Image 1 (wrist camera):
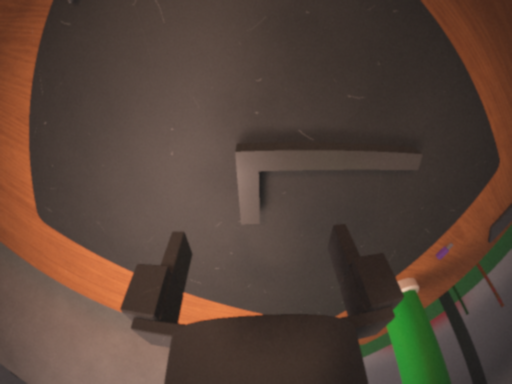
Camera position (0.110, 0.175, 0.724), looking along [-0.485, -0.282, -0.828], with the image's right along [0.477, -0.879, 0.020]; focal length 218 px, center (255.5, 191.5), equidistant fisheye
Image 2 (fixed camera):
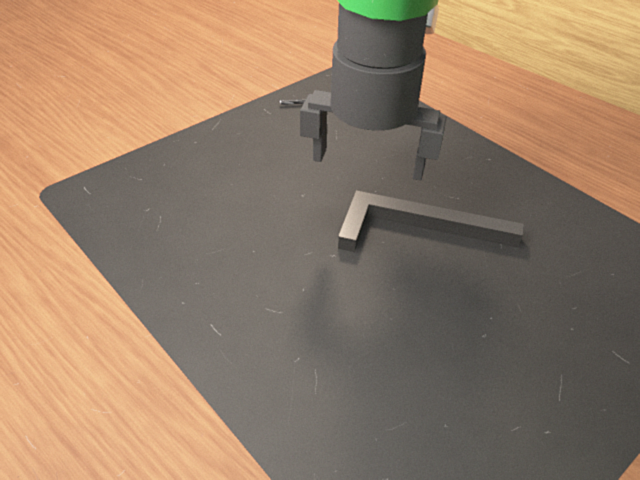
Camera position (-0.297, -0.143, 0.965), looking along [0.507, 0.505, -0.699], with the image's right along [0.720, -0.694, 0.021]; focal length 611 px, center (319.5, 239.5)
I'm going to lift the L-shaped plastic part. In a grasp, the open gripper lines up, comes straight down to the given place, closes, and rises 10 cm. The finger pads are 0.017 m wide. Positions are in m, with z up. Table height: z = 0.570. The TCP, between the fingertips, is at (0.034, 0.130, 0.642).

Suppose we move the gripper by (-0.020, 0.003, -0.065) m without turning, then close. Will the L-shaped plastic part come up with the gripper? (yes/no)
yes

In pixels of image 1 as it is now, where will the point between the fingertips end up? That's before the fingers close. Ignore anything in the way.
(242, 197)
